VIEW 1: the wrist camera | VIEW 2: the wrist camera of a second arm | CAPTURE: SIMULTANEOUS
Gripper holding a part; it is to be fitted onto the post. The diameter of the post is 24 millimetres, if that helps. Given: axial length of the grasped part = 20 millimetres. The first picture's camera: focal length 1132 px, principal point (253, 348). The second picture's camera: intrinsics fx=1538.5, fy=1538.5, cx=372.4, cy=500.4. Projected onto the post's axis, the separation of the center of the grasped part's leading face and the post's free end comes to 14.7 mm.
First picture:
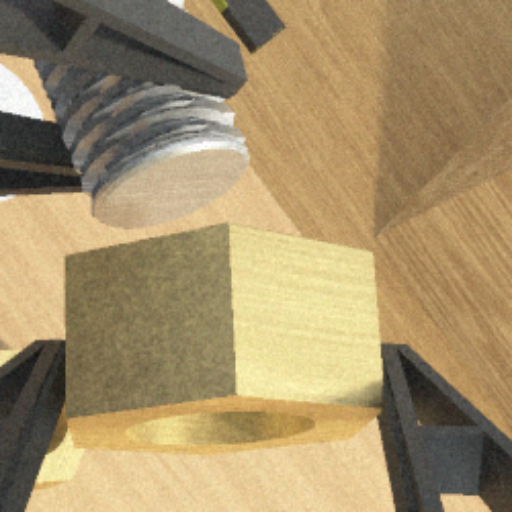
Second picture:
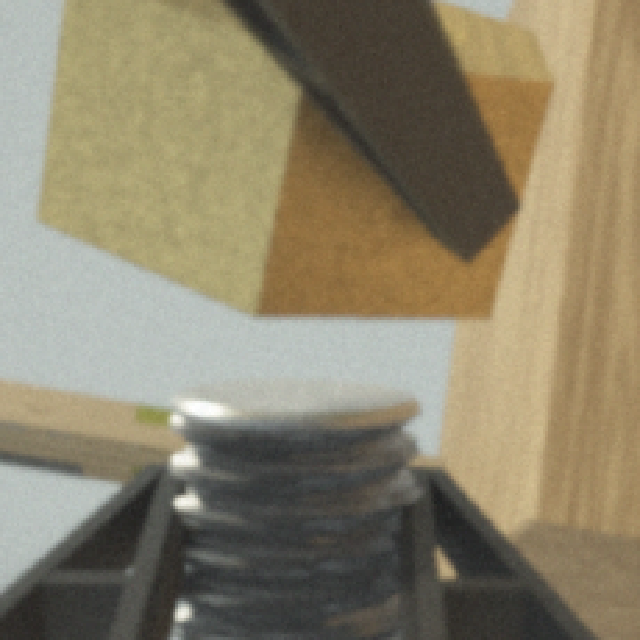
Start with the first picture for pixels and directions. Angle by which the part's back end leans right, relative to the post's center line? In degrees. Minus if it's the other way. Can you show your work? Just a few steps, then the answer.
Leading end at (214, 278)
20 mm back along its center line: (220, 426)
If it were straight, that would be at (271, 415)
The difference has a component of 50.5 px left
At about 7.72 px/mm, that's 50.5 / 7.72 = 6.5 mm
Its back end leans asin(6.5 / 20) = 19° that way, so its leading end points right
Final answer: -19
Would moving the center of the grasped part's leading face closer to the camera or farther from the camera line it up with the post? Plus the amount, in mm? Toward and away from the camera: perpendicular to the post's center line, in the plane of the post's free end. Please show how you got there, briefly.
The first picture: leading end at (214, 278), post at (174, 190)
The second picture: leading end at (275, 233), post at (296, 394)
Let g be the gap along the axis, d the offset away from the first picture's camera, and s the offset to the right in the first picture
s ≈ 0.4 mm
In the first picture it looks 12.8 mm out along the axis: 0.93 g + 0.37 d = 12.8
In the second picture it looks -2.0 mm across the axis (right is positive): 0.78 d - 0.63 s = -2.0
Solving: g = 14.7 mm, d = -2.2 mm
Final answer: Farther, 2.2 mm
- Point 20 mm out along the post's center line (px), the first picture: (227, 319)
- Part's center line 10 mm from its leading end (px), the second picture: (297, 124)
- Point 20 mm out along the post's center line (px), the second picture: (297, 172)
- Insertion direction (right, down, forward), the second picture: [-0.02, 0.98, 0.21]
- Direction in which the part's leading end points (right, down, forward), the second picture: [-0.22, 0.87, 0.45]
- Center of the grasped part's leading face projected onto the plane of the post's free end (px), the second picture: (274, 395)
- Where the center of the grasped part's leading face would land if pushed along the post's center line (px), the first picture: (174, 183)
